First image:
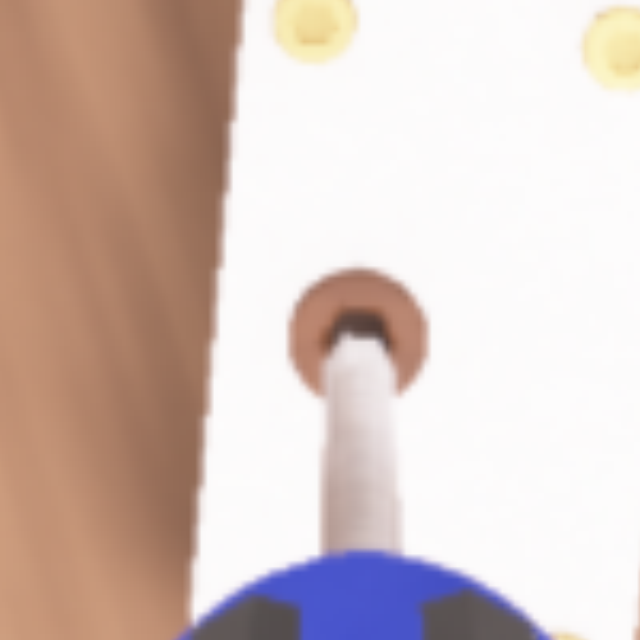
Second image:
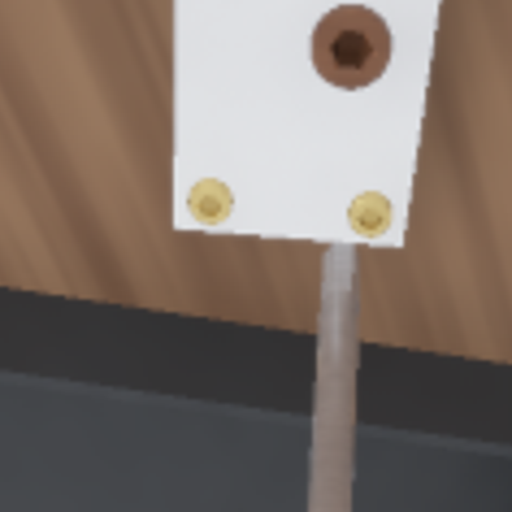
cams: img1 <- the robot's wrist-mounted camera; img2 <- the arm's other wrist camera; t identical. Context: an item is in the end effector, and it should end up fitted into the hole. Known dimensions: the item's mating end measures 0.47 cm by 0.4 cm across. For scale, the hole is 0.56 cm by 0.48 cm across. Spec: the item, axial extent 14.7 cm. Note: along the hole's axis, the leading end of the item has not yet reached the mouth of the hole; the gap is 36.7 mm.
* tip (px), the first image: [358, 367]
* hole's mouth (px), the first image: [357, 342]
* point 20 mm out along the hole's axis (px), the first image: [354, 408]
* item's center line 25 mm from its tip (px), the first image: [360, 456]
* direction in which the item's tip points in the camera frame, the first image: [0.01, -0.09, 1.00]
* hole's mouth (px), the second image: [350, 52]
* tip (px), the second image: [342, 254]
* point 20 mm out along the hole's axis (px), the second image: [349, 128]
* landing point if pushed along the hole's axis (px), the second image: [346, 103]
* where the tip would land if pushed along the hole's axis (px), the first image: [364, 251]
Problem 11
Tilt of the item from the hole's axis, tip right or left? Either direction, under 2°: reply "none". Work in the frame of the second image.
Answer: none
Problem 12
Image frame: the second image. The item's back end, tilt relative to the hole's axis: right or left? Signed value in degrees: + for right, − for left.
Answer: -1
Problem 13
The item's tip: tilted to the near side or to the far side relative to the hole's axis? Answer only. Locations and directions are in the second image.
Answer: near side
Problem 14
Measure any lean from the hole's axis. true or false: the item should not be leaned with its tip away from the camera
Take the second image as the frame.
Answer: false
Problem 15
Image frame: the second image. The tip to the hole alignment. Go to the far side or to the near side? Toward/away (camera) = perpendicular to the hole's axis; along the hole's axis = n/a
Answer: near side
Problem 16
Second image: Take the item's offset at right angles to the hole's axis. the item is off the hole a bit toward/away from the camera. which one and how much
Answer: away, 7.3 mm
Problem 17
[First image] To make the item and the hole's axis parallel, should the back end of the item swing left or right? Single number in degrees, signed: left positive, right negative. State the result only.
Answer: 1
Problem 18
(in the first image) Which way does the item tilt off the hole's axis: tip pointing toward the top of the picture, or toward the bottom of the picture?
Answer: down
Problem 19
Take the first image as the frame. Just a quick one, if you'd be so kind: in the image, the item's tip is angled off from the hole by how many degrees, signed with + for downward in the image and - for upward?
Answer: +2°
